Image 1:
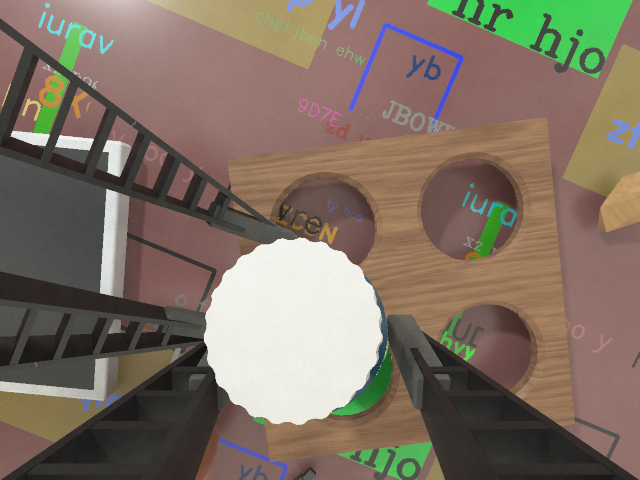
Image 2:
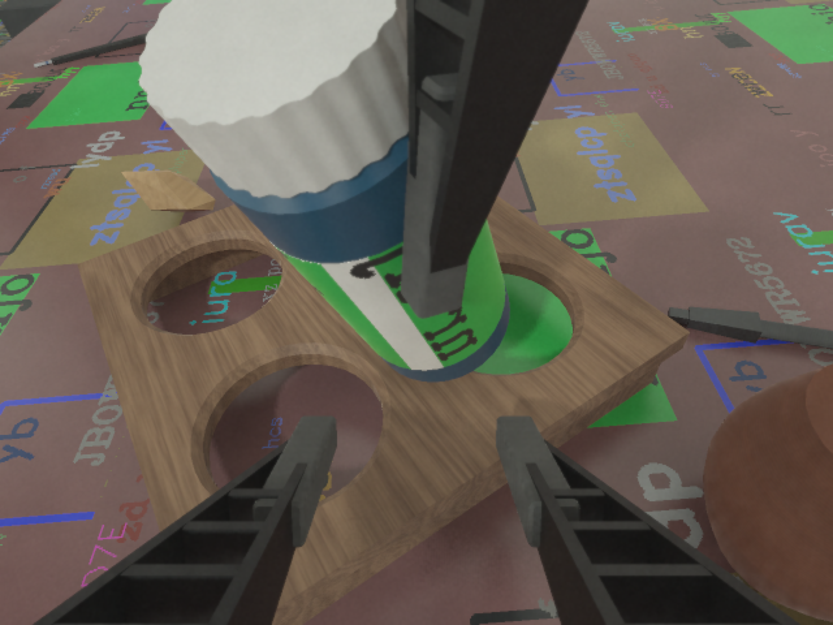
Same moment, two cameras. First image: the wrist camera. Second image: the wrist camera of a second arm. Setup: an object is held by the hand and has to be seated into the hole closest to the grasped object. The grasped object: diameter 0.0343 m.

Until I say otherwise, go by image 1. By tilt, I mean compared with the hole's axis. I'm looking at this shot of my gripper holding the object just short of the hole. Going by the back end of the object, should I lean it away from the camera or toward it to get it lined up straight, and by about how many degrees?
Away from the camera, 21°
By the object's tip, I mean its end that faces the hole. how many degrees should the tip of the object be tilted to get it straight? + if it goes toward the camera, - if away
+21°
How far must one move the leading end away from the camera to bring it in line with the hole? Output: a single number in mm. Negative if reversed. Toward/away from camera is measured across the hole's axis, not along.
16.6
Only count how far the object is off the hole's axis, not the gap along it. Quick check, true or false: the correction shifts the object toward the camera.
False
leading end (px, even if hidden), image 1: [343, 337]
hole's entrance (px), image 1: [344, 374]
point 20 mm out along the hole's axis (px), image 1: [347, 397]
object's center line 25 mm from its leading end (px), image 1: [334, 335]
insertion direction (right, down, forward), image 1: [0.00, -0.06, 1.00]
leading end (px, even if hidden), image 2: [440, 317]
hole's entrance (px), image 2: [496, 307]
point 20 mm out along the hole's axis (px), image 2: [500, 247]
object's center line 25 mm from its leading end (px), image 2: [411, 266]
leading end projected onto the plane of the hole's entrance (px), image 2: [440, 332]
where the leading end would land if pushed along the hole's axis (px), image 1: [342, 332]
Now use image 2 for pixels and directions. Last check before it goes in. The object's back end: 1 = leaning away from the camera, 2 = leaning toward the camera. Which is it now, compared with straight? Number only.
2
